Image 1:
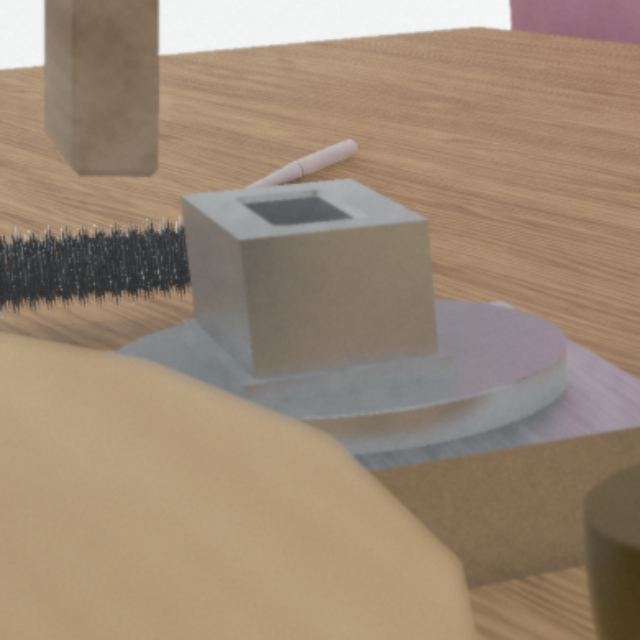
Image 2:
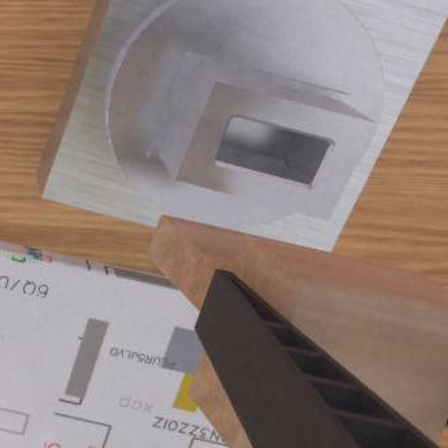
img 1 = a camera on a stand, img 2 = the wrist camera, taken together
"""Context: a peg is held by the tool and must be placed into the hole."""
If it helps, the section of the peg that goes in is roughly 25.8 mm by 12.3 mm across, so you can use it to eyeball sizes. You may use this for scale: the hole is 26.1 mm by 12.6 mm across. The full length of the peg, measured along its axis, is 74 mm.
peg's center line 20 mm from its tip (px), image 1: x=100, y=26
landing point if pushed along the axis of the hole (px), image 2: x=190, y=231
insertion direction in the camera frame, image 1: [0.01, 0.94, 0.33]
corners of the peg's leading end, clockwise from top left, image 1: x=51, y=139, x=119, y=141, x=150, y=177, x=78, y=176
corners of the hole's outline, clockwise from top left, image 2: x=233, y=117, x=332, y=143, x=312, y=186, x=214, y=161
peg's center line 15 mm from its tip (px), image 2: x=223, y=265
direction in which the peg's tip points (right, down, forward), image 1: [-0.13, 0.92, 0.36]
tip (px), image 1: x=99, y=158
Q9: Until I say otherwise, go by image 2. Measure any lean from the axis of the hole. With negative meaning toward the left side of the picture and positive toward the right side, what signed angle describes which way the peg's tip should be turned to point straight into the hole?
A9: +7°
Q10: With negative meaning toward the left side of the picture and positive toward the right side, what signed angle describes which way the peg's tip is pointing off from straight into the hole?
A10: -7°
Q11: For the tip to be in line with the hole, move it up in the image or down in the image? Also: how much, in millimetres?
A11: up, 24 mm
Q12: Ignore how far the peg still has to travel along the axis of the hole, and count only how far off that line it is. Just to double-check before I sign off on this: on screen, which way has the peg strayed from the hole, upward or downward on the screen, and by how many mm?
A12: Downward, 24 mm
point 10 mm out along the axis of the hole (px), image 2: x=286, y=165
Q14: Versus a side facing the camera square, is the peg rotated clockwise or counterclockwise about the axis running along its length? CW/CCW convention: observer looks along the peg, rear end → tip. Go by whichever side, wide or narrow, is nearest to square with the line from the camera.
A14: counterclockwise
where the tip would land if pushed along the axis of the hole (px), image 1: x=107, y=212
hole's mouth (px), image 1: x=299, y=206
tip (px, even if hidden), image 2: x=199, y=244
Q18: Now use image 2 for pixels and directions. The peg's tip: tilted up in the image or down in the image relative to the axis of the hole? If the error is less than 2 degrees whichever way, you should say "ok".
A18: down
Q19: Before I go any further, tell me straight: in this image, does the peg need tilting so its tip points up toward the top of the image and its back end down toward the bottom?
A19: Yes
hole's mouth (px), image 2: x=273, y=152
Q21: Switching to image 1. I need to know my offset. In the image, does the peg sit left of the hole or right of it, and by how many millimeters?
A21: Left of it, 29 mm
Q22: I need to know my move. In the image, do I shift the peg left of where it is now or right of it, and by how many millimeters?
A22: Right of it, 29 mm
